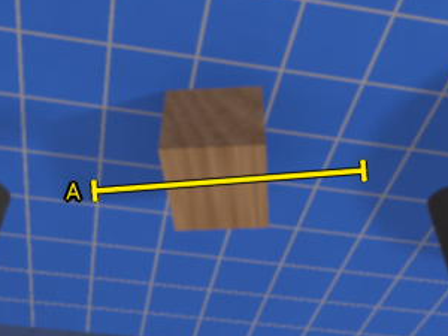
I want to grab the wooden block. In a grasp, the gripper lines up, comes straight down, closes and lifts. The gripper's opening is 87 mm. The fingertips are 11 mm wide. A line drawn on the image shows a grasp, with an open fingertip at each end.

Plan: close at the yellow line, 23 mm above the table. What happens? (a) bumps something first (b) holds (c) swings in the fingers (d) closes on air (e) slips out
b
